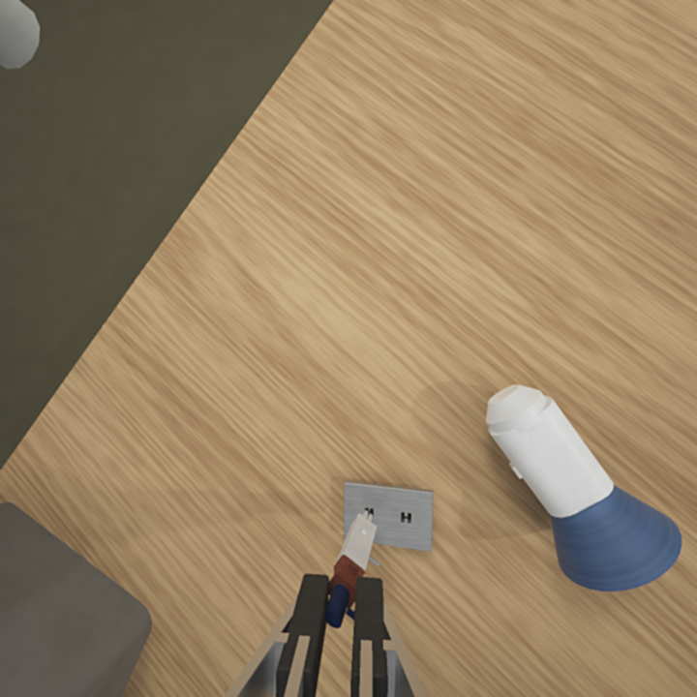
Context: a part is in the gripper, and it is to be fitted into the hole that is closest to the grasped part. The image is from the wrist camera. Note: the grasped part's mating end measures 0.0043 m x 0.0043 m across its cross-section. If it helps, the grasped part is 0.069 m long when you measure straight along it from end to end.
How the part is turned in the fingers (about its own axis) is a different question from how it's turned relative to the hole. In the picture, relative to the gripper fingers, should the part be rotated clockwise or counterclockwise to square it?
It should be rotated counterclockwise.
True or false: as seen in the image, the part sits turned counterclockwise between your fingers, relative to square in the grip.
False
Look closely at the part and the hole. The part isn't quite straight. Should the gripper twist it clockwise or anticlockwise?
anticlockwise
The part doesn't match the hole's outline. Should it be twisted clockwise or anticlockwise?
anticlockwise
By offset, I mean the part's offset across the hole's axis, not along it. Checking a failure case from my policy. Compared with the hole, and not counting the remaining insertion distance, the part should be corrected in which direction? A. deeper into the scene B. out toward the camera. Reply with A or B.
A
